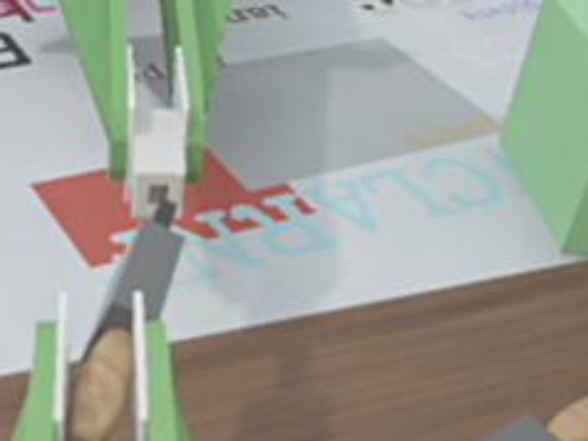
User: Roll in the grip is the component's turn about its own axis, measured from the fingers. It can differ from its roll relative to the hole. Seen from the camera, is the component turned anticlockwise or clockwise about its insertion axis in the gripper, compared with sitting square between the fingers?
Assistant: Clockwise

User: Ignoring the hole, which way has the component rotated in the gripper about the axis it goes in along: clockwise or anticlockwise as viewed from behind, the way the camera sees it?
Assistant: clockwise

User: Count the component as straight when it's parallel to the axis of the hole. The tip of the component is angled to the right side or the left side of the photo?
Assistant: It is angled to the right side.

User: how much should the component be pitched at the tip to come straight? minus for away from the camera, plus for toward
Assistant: +3°

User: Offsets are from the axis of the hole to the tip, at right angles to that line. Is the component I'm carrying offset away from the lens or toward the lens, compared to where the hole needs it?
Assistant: It's offset toward the lens.

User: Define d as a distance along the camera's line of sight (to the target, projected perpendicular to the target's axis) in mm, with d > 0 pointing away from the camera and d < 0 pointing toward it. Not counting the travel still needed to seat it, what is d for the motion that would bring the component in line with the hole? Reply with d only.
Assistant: 1.4

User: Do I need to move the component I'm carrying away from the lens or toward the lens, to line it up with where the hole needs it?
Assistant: I need to move it away from the lens.

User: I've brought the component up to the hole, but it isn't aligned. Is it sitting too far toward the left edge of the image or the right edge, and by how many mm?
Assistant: The right edge, 1.2 mm

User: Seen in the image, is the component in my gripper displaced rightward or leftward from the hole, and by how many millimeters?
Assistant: Rightward, 1.2 mm

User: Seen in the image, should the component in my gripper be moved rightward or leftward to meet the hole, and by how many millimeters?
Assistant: Leftward, 1.2 mm
